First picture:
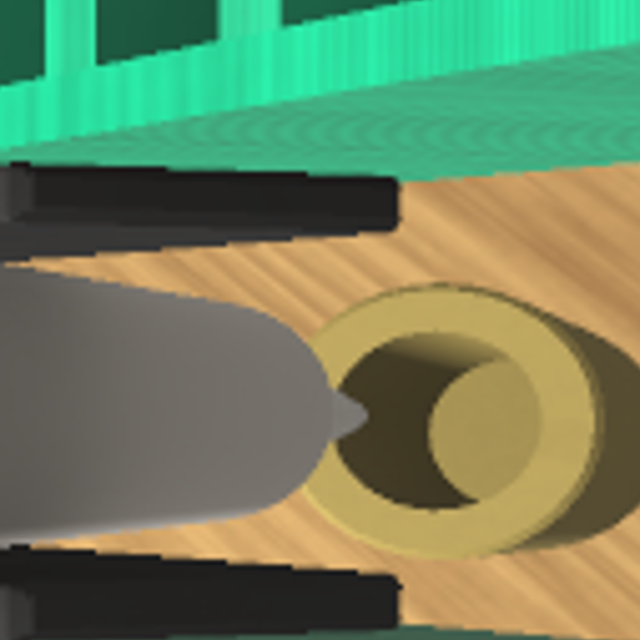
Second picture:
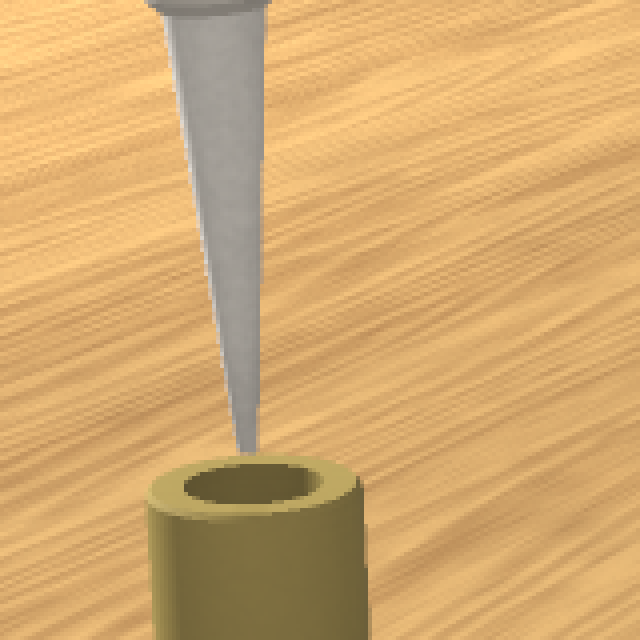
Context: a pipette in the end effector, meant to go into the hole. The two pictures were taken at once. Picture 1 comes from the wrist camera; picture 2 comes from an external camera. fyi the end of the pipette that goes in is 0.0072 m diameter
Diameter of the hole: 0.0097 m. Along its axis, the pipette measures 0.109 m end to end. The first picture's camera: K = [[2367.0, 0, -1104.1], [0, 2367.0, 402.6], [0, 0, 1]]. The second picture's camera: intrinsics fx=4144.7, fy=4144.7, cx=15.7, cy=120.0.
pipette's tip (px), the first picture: [351, 415]
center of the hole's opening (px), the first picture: [433, 420]
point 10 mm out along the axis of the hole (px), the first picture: [400, 415]
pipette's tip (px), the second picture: [248, 451]
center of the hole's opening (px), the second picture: [253, 483]
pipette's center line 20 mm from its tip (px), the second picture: [226, 172]
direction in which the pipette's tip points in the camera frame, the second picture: [0.09, 0.98, 0.20]
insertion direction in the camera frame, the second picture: [0.06, 0.98, 0.20]
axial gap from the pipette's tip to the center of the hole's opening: 1.3 mm
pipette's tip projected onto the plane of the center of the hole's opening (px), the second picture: [248, 469]
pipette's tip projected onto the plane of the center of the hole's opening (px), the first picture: [356, 416]

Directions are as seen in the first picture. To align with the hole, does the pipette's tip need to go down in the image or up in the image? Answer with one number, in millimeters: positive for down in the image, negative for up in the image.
+0.3

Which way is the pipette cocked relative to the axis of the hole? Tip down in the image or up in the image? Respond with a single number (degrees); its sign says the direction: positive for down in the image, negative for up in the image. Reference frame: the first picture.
-1
